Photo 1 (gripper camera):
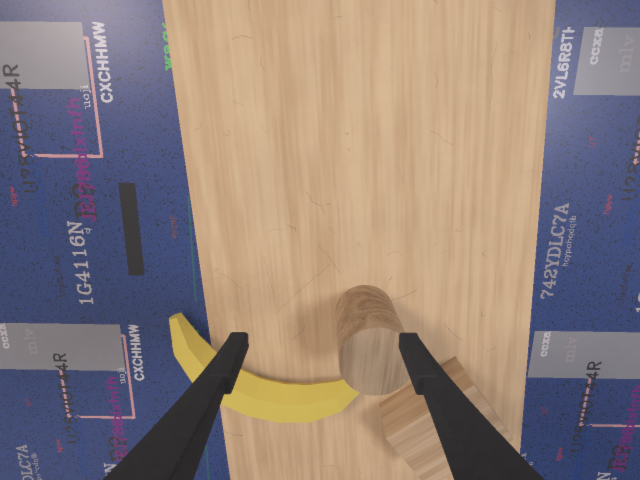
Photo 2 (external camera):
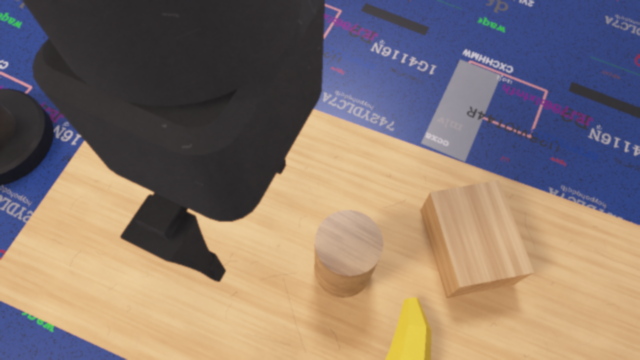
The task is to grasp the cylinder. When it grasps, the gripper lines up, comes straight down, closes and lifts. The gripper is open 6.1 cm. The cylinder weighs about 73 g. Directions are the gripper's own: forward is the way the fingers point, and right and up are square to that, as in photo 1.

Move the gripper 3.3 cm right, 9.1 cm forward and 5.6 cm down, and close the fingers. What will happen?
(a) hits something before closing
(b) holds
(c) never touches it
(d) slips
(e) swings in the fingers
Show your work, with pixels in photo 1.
Open fingertips: (327, 347) and (417, 348)
Their height above the table: 4.6 cm
Way in: clear.
The fingers overlap it by 2.6 cm from their tips.
Width at the pads: 4.5 cm
Once gripped, the pads press on it about 10° from head-on.
Weight: about 73 g
Center of mass: (369, 334), 0.5 cm horizontally from the middle of where it's gripped
The pads can hold that.
Answer: b

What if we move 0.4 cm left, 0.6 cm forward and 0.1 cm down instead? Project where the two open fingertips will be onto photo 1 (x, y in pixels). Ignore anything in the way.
(241, 335) and (385, 336)

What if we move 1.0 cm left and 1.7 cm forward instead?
(233, 321) and (368, 321)

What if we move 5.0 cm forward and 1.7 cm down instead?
(267, 323) and (379, 323)

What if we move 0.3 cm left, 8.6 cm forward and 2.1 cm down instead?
(271, 303) and (366, 303)
